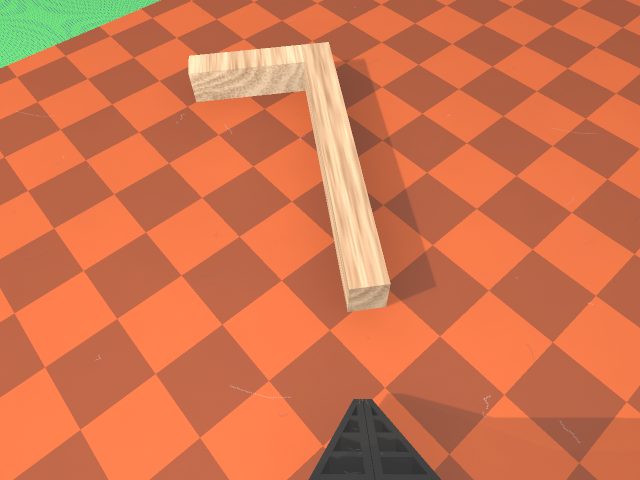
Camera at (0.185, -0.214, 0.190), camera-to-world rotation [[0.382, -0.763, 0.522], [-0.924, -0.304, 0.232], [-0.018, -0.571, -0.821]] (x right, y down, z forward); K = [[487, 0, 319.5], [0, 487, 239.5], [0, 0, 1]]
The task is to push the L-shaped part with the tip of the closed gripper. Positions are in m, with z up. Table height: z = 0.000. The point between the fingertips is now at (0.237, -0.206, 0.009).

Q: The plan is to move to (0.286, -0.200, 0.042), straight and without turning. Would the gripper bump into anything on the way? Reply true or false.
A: false
